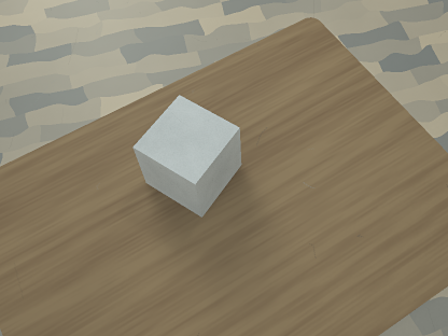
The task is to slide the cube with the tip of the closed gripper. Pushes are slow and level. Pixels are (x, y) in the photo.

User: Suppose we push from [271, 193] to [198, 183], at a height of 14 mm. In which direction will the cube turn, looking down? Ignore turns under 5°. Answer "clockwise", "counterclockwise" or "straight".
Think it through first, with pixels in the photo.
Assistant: In the photo, it goes mostly left.
The center of mass is at [190, 156]. Projected to the push's height, it's at [192, 163].
The push's line passes below the center of mass.
Pushing left, below the center of mass, turns it clockwise.
Answer: clockwise
